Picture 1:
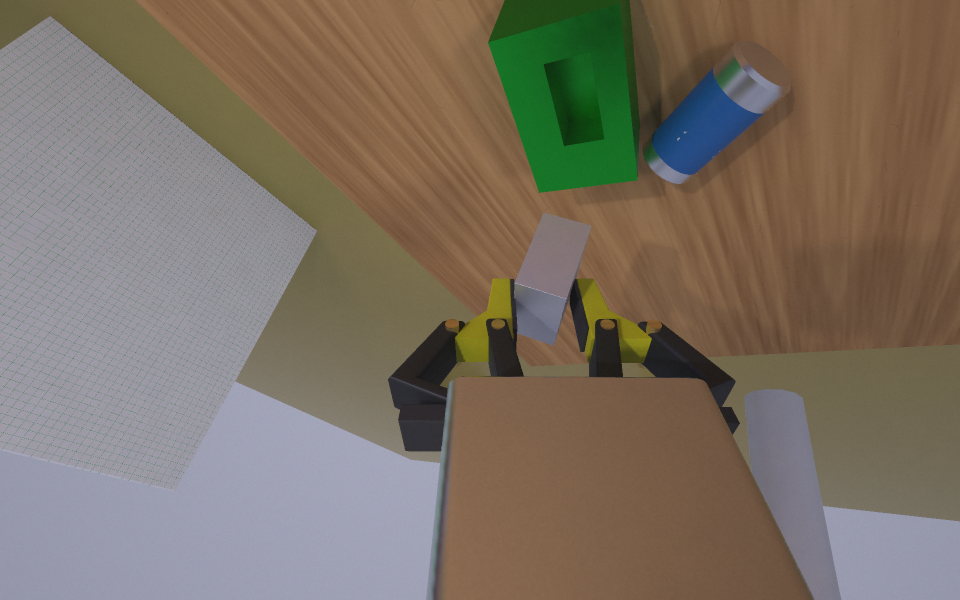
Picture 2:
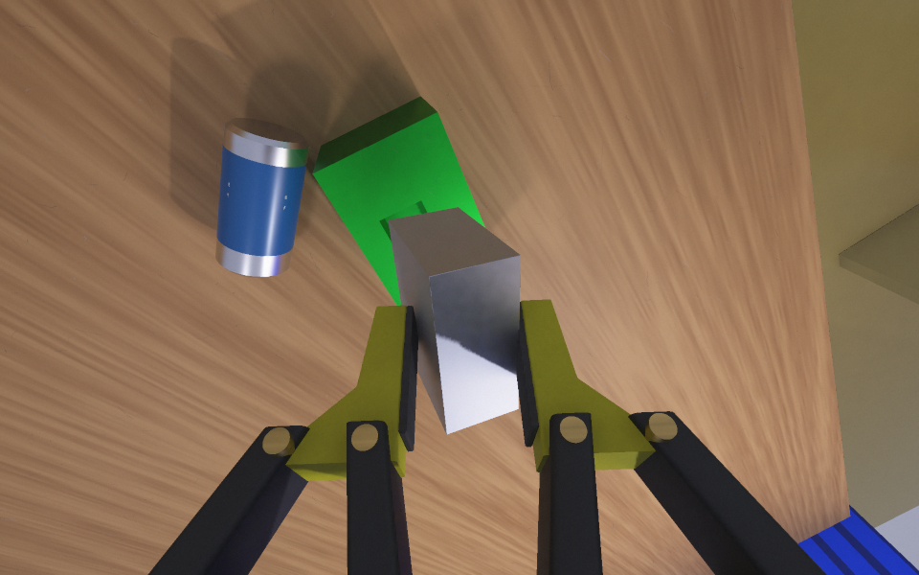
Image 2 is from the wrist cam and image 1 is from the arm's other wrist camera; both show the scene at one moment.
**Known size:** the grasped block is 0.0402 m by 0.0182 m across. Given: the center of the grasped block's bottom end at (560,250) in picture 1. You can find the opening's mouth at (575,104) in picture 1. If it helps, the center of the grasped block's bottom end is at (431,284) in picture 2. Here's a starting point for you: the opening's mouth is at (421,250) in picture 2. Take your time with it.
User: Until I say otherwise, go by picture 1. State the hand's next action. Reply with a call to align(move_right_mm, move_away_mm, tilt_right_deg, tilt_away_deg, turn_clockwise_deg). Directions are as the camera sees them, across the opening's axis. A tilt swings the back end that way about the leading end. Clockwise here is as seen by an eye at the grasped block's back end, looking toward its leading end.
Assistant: align(-3.6, -22.6, 9, -3, -20)

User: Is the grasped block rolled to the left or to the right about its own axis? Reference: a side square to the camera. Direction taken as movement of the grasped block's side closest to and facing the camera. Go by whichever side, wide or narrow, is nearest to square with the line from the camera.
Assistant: Left
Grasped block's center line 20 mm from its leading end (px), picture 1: (546,290)
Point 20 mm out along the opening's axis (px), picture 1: (570,132)
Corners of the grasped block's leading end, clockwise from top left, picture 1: (543,212), (591,225), (574,282), (536,270)
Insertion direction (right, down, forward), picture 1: [0.22, -0.83, 0.51]
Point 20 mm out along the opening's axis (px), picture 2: (428,273)
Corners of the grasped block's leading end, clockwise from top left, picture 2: (387,220), (458,206), (466,335), (408,351)
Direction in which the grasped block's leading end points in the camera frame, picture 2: [-0.37, -0.44, 0.82]
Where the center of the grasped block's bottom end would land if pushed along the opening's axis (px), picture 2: (406,202)
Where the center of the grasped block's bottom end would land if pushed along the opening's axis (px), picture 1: (576,147)

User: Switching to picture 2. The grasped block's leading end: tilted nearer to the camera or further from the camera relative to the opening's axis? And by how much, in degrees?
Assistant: 1 degree further
